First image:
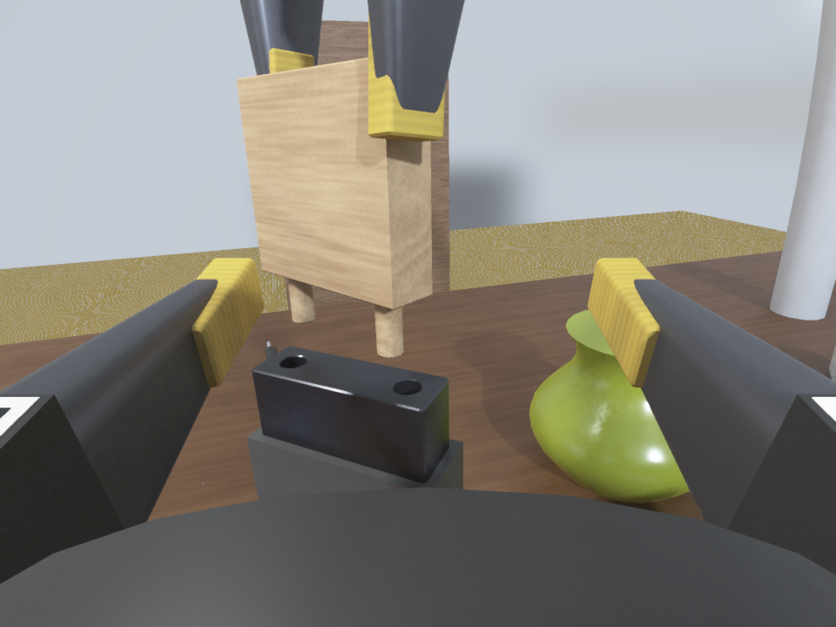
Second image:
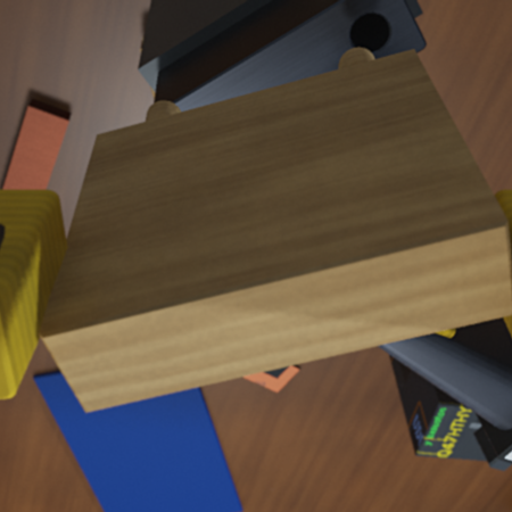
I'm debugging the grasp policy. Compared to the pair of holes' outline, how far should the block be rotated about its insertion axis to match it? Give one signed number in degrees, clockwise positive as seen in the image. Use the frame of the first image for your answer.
-16°

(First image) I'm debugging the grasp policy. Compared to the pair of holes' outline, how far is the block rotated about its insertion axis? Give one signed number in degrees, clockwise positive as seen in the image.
16°

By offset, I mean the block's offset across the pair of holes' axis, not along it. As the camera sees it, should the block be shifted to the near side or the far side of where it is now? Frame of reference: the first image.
the near side

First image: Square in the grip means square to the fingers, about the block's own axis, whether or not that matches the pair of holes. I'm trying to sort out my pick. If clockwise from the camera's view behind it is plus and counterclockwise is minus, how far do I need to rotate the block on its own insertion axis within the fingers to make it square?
15°

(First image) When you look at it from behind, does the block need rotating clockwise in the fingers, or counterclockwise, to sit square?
clockwise
